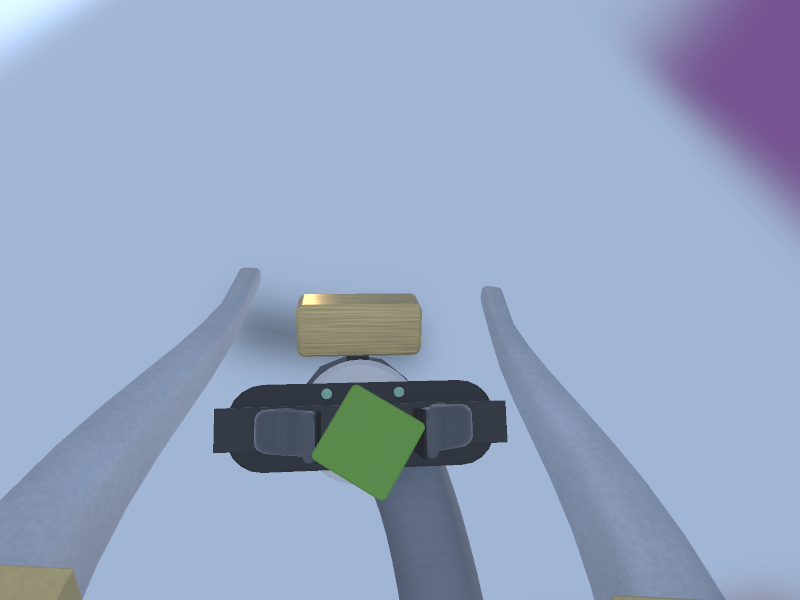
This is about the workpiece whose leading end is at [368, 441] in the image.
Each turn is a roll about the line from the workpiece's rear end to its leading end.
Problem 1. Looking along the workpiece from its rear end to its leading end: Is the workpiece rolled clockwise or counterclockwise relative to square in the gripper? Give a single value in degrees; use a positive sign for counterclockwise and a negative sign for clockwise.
32.0

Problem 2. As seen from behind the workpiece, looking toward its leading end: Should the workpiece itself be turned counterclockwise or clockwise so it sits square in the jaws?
clockwise

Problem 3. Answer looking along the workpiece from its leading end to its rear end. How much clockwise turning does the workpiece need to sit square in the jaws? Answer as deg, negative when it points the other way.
-32.0
